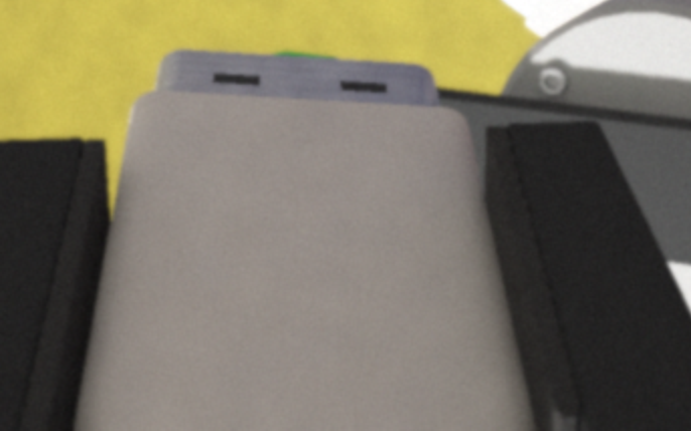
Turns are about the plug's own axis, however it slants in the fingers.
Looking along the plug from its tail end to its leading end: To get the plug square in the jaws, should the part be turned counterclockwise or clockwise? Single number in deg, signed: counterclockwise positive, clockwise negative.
6
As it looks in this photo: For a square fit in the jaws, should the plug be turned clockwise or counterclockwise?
counterclockwise
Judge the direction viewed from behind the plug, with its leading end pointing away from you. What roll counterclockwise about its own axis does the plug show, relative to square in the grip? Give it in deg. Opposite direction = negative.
-6
